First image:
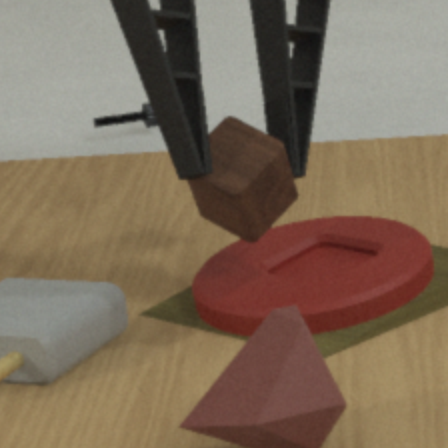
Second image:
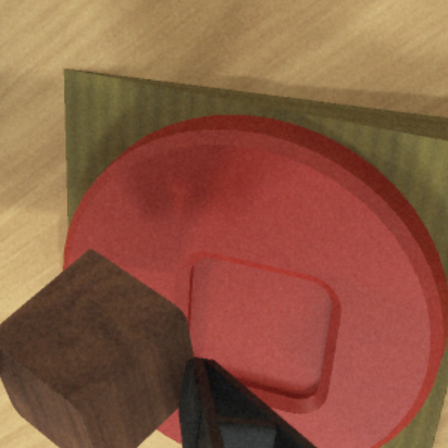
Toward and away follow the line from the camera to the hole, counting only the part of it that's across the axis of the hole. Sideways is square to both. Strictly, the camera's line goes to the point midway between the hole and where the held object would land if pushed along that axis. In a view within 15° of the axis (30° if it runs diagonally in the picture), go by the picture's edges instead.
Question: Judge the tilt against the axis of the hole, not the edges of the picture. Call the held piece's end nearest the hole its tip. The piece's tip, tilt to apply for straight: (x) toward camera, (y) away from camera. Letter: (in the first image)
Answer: x
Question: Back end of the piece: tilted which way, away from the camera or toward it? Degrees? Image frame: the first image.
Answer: Toward the camera, 30°
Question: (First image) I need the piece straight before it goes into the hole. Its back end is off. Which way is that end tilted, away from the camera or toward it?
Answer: Toward the camera.
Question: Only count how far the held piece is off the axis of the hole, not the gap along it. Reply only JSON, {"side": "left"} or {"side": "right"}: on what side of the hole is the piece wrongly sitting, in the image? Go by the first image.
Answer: {"side": "left"}
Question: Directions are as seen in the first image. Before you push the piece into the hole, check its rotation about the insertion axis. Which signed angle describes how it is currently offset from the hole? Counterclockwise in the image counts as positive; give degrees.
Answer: -2°
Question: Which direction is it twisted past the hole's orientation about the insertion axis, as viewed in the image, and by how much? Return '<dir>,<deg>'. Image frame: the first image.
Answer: clockwise,2
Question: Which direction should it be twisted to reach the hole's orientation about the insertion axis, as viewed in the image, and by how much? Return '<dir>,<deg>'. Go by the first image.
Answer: counterclockwise,2
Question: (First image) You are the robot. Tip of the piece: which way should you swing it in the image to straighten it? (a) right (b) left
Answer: b
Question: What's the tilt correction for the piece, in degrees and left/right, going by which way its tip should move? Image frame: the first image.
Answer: 4° left
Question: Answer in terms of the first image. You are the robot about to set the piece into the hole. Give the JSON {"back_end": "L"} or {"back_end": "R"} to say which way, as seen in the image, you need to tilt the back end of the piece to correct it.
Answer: {"back_end": "R"}
